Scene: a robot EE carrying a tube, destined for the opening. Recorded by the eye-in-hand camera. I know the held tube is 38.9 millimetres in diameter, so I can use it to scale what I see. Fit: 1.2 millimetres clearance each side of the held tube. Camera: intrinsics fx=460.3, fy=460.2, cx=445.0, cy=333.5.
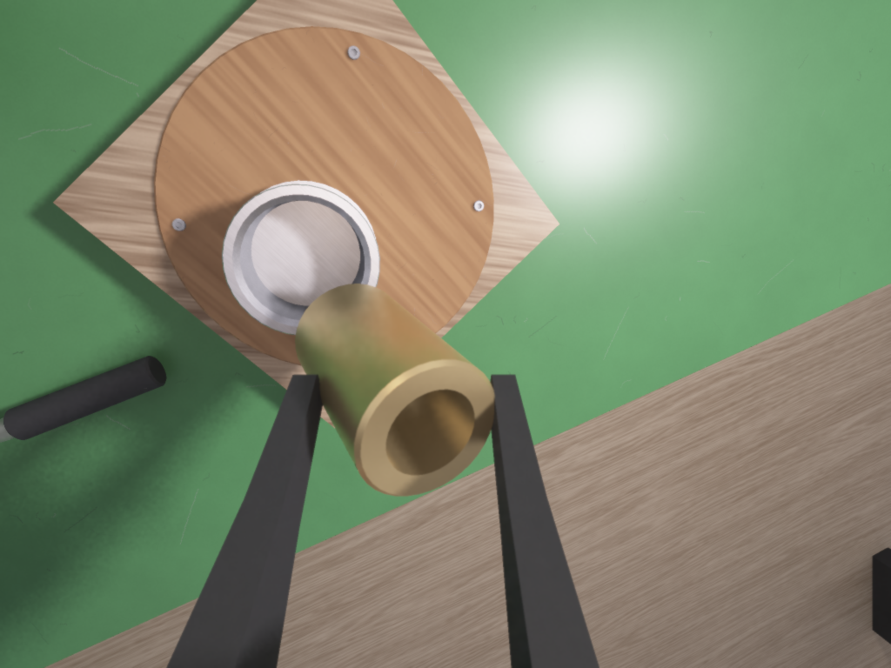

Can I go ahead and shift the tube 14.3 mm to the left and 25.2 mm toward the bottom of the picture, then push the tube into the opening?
Not yet. That move goes the wrong way. Swing the tube's back end 15.0° to the left and 8.3° toward the top of the picture, pivoting on its tip. Move the tube 14.3 mm to the left and 25.2 mm toward the top of the picture. Then slide it straight in.
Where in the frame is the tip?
(352, 337)
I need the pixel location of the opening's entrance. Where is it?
(304, 263)
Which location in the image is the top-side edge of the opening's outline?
(298, 200)
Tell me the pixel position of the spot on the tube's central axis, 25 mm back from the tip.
(378, 368)
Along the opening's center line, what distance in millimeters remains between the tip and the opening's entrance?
Unclear from nearly end-on: probably 0 to 12 mm. A look from the side would settle it.
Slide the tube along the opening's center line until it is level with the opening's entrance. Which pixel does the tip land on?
(351, 331)
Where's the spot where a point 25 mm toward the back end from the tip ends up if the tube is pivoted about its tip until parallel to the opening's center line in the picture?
(356, 360)
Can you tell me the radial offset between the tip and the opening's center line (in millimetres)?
29.0
